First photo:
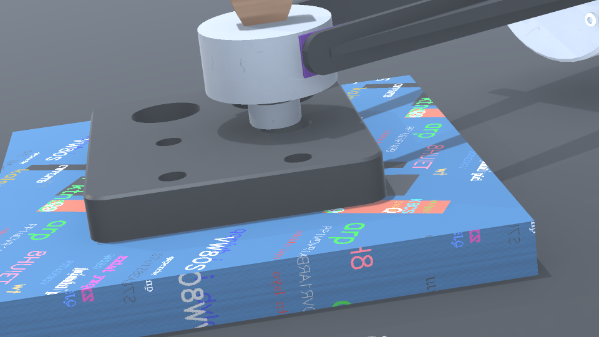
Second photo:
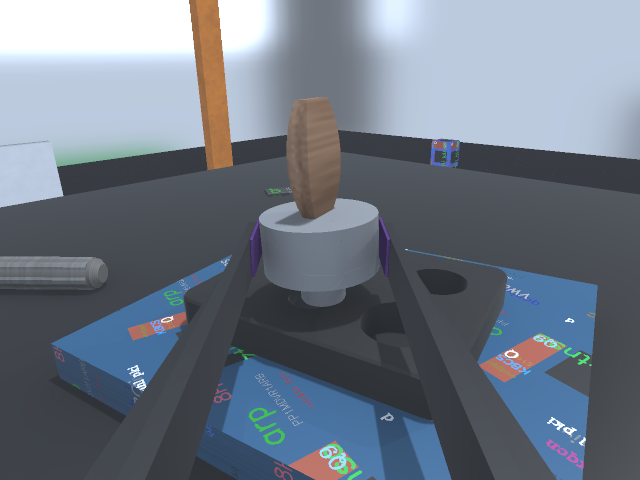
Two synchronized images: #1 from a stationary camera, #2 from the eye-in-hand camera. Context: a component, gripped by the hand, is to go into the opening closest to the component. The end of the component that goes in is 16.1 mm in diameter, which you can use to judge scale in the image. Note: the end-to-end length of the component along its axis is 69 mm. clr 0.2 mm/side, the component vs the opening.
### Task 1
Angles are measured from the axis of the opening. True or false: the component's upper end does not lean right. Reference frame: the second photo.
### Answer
true

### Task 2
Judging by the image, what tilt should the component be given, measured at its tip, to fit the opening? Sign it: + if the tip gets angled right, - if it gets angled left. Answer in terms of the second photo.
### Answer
-2°

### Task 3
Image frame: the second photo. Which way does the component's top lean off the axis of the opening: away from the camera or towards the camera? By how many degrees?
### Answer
Away, 1°

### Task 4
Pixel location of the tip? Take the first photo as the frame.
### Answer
(275, 121)

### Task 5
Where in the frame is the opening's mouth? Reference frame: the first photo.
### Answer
(284, 125)

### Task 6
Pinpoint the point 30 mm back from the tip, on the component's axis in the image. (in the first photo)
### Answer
(264, 26)

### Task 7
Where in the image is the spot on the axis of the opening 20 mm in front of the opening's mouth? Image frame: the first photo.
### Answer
(276, 61)

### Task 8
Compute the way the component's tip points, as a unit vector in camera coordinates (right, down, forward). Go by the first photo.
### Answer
[0.11, 0.93, 0.34]

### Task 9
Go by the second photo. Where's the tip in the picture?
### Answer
(323, 296)

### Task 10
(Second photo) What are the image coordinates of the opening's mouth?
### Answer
(310, 297)

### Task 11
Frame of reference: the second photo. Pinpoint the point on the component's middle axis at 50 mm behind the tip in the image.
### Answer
(315, 159)

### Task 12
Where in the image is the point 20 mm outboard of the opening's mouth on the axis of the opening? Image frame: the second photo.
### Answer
(309, 246)

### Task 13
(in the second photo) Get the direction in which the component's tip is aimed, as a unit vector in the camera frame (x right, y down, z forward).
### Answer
[0.06, 0.94, 0.34]

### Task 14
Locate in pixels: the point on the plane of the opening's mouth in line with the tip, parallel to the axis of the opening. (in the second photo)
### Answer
(323, 297)

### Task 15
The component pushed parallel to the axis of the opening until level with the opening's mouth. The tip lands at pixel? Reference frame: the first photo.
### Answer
(276, 122)

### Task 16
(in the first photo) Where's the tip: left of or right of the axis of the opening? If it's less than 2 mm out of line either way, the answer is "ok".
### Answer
Left
